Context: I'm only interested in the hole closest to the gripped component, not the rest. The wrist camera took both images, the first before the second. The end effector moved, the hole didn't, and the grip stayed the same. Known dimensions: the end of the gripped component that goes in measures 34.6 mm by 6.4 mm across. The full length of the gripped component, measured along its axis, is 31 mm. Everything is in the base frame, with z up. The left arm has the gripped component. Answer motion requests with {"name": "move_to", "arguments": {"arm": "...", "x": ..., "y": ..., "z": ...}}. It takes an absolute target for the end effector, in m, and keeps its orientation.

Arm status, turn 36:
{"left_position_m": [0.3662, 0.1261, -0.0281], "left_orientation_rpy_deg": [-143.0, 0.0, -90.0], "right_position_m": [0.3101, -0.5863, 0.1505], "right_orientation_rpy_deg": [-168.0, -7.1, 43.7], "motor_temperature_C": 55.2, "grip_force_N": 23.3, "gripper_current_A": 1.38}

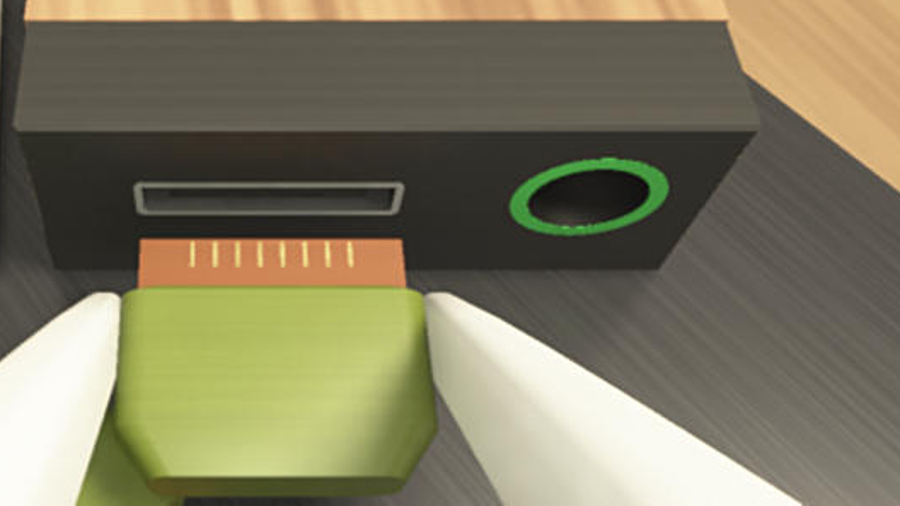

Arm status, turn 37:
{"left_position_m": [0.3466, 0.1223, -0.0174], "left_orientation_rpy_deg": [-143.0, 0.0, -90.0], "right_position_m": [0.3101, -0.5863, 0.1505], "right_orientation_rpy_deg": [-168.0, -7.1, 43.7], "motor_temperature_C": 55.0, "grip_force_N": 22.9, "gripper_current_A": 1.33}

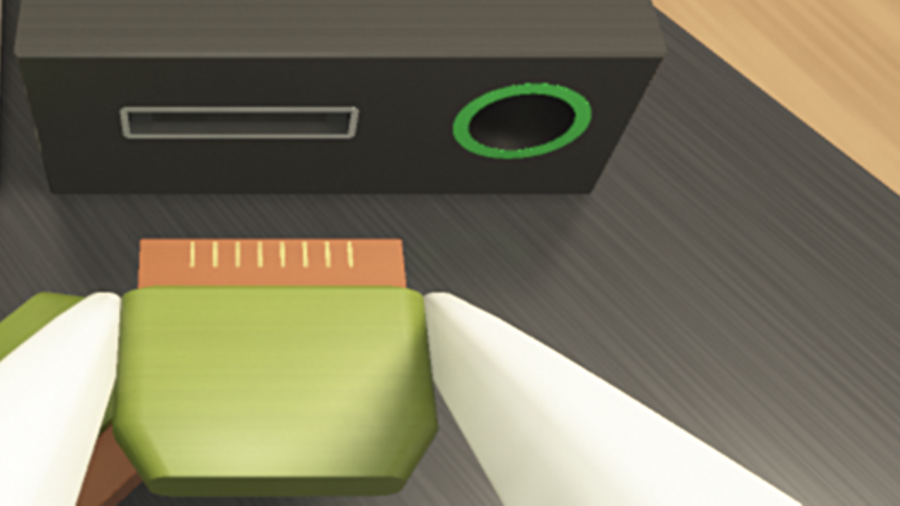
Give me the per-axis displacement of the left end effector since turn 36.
[-0.0196, -0.0038, 0.0107]

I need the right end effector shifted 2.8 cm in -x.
{"name": "move_to", "arguments": {"arm": "right", "x": 0.2821, "y": -0.5863, "z": 0.1505}}

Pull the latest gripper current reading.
1.33 A
